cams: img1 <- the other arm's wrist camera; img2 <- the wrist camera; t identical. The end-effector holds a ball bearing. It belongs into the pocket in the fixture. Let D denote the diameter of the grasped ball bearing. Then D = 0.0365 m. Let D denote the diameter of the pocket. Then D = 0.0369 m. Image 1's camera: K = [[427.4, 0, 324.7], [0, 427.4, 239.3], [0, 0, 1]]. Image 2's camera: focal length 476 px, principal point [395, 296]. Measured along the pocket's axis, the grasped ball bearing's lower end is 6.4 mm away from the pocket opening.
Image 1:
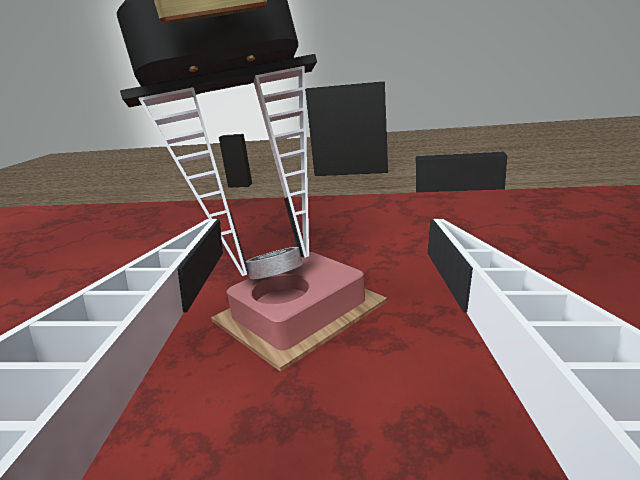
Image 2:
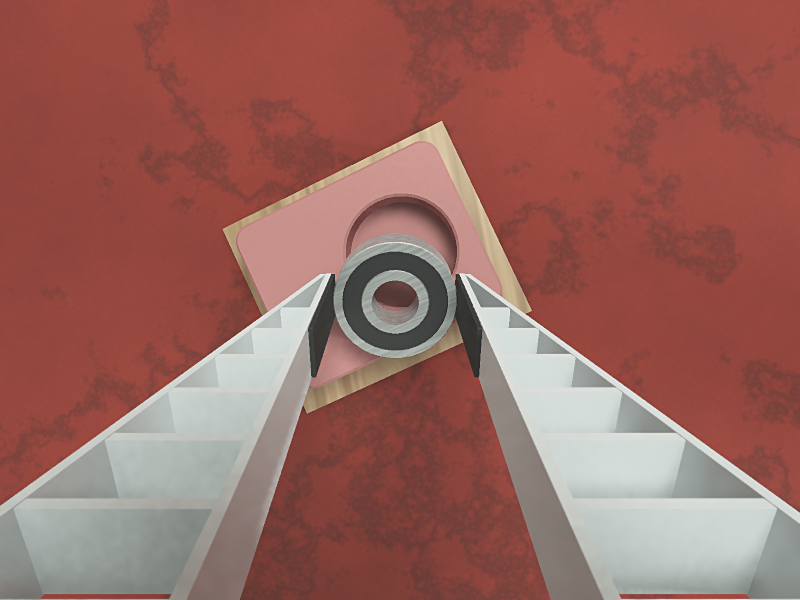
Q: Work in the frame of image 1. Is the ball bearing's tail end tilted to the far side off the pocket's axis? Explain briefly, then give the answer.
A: Lower end at [276, 270]
10 mm back along its center line: [272, 256]
If it were straight, that would be at [274, 257]
The difference has a component of 2.0 px to the far side
At about 0.63 px/mm, that's 2.0 / 0.63 = 3.2 mm
Its tail end leans asin(3.2 / 10) = 19° that way, so its lower end points to the near side
Answer: yes
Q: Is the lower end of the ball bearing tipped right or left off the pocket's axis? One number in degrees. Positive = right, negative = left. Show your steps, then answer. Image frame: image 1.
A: Lower end at [276, 270]
10 mm back along its center line: [272, 256]
If it were straight, that would be at [274, 257]
The difference has a component of 1.7 px left
At about 1.53 px/mm, that's 1.7 / 1.53 = 1.1 mm
Its tail end leans asin(1.1 / 10) = 6° that way, so its lower end points right
Answer: 6
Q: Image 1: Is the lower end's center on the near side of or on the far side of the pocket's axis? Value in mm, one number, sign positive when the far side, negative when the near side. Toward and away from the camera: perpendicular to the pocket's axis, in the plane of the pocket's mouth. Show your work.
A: Lower end at [276, 270], pocket at [280, 288]
Gap along the axis ≈ 6.4 mm
Pushed straight in, it lands at [278, 279]
Its miss has a component of 9.2 px to the far side
Scale that way ≈ 0.72 px/mm
Offset = 9.2 / 0.72 = 12.8 mm
Answer: 12.8
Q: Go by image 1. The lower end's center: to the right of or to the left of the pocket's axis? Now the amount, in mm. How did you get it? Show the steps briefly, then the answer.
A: Lower end at [276, 270], pocket at [280, 288]
Gap along the axis ≈ 6.4 mm
Pushed straight in, it lands at [278, 279]
Its miss has a component of 0.6 px left
Scale that way ≈ 1.53 px/mm
Offset = 0.6 / 1.53 = 0.4 mm
Answer: left, 0.4 mm
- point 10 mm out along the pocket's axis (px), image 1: [277, 274]
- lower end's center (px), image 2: [395, 290]
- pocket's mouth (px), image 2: [400, 251]
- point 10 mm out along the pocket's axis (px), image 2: [398, 248]
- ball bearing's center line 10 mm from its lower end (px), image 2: [395, 301]
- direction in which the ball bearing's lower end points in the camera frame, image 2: [0.00, -0.34, 0.94]
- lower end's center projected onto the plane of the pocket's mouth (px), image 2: [396, 290]
